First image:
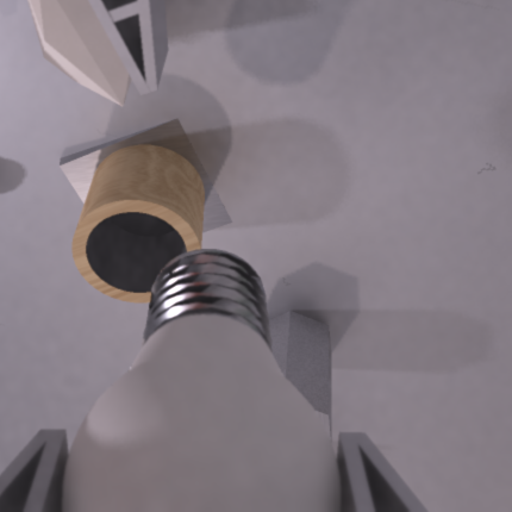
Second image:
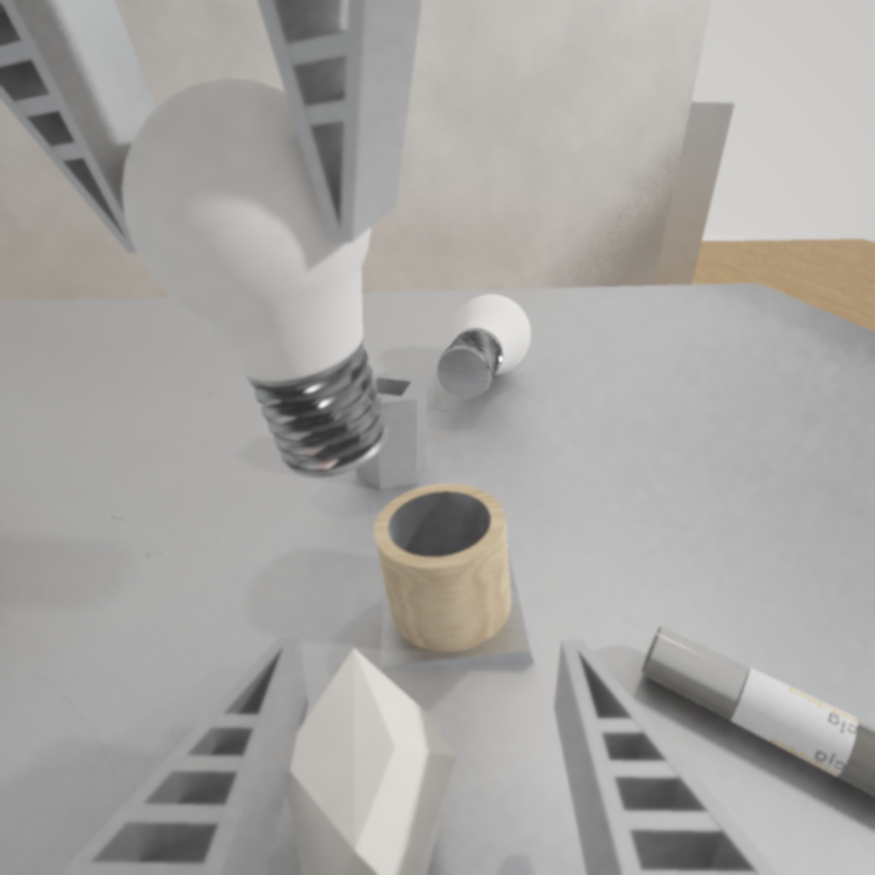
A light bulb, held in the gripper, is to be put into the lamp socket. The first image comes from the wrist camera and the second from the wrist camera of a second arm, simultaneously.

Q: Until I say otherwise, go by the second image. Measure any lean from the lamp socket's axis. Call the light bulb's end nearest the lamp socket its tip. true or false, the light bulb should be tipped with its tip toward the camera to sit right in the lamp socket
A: true

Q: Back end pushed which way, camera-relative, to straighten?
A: Away from the camera.

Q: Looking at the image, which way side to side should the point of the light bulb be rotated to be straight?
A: Left

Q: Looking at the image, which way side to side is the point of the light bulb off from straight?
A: Right
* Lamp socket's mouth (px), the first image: x=136, y=254
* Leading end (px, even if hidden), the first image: x=208, y=296
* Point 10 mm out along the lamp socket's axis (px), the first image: x=131, y=278
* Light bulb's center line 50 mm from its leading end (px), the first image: x=202, y=472
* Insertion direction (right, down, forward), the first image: [0.03, -0.53, 0.85]
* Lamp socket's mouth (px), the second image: x=439, y=521
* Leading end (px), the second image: x=336, y=444
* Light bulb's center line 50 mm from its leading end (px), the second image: x=260, y=232
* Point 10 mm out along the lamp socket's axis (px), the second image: x=434, y=489
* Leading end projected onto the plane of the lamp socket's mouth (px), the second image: x=356, y=530
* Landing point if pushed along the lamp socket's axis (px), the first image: x=211, y=228

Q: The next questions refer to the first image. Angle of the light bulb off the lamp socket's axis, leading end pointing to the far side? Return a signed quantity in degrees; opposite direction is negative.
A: 8.1

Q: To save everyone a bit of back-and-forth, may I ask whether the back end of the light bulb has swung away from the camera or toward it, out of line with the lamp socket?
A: Toward
